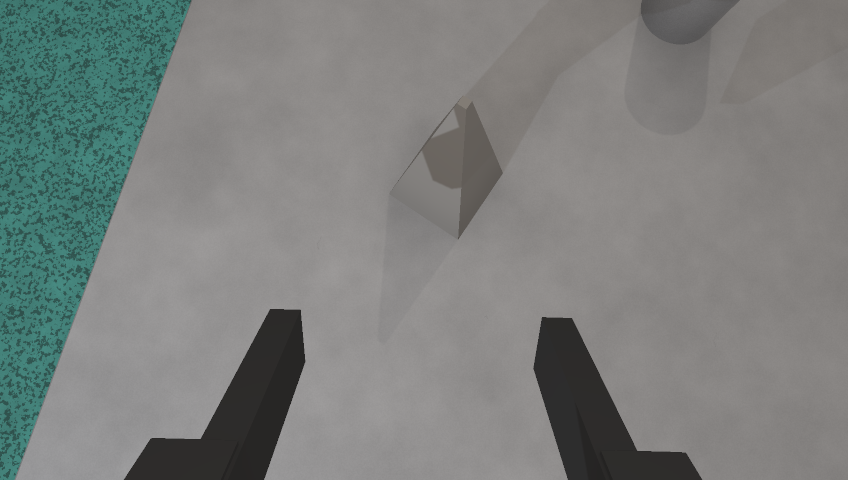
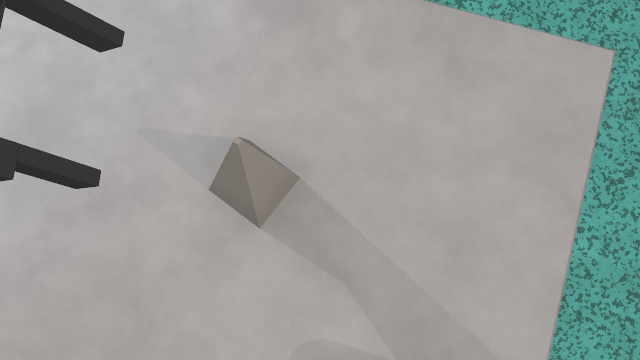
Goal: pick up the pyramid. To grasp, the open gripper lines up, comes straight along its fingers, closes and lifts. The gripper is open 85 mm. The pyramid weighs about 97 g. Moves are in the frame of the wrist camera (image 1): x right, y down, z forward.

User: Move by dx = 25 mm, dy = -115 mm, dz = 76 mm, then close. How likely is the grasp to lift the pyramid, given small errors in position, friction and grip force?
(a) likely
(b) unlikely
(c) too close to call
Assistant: c

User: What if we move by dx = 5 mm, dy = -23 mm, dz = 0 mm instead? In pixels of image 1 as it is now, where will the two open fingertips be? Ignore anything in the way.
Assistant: (316, 270) and (549, 277)

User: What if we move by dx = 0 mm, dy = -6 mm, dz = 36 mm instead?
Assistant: (324, 305) and (517, 310)

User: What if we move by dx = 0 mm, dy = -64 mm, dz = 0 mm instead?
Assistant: (303, 158) and (537, 167)

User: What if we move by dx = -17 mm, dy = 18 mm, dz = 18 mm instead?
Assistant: (274, 370) and (485, 377)
